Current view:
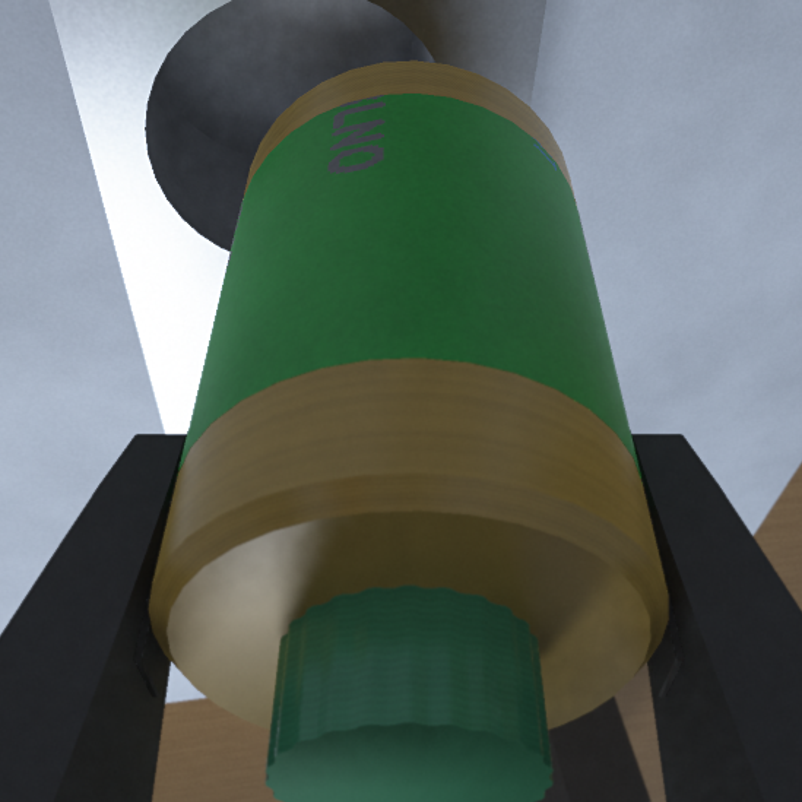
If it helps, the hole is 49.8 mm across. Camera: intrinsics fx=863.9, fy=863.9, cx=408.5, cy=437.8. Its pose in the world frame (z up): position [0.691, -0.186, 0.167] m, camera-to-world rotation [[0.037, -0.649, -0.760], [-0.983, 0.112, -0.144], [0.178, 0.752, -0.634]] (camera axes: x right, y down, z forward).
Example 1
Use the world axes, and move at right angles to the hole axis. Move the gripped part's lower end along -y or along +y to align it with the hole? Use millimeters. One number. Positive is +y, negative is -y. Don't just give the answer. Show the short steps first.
Move right ≈ -13.5 mm, along [0.20, -0.98, 0.00]
Move farther from the camera ≈ -3.3 mm, along [-0.98, -0.20, 0.00]
y: -13.5 × -0.98 + -3.3 × -0.2 = 13.9 mm
=> 13.9
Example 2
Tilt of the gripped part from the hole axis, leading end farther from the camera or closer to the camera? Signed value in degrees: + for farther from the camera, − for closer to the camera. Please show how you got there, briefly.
If it were straight, the gripped part would be seen about 37° from end-on
It's seen about 33° from end-on
Its tail end leans 37 - 33 = 4° closer to the camera, so its leading end points farther from the camera
=> 4
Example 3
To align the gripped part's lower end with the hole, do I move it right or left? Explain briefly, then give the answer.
Leading end at (409, 214), hole at (303, 144)
Gap along the axis ≈ 20.5 mm
Pushed straight in, it lands at (387, 142)
Its miss has a component of 81.8 px right
Scale that way ≈ 6.04 px/mm
Offset = 81.8 / 6.04 = 13.5 mm
=> left
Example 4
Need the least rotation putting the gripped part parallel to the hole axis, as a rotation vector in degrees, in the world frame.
[10, -2, 0]
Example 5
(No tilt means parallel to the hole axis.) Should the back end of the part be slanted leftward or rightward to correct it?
It should be slanted rightward.
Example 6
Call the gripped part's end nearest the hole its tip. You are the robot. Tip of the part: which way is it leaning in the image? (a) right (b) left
a
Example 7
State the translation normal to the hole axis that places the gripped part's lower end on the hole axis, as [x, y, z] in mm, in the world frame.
[0.6, 13.9, 0.0]
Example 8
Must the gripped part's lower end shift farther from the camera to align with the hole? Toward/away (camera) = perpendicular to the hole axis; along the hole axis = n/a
no
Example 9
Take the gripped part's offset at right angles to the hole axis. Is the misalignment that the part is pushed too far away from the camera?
Yes
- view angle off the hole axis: 31 deg
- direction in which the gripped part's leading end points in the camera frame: [0.00, -0.74, 0.67]
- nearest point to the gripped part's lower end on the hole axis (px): (317, 218)
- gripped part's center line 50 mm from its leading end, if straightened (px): (486, 470)
